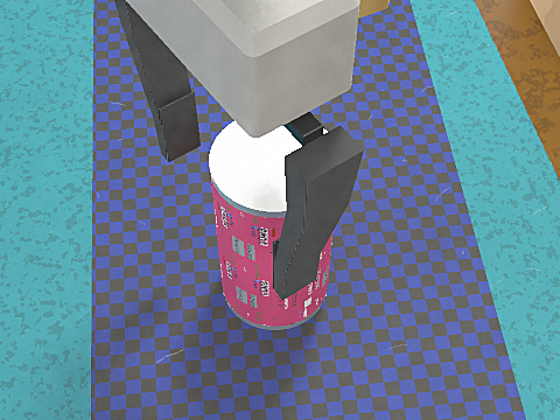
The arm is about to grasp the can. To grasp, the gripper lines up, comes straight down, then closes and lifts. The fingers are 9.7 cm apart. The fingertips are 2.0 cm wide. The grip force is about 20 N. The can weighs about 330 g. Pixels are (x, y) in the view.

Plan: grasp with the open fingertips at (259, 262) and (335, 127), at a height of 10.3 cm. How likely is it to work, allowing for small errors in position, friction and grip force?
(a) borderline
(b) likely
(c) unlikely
b
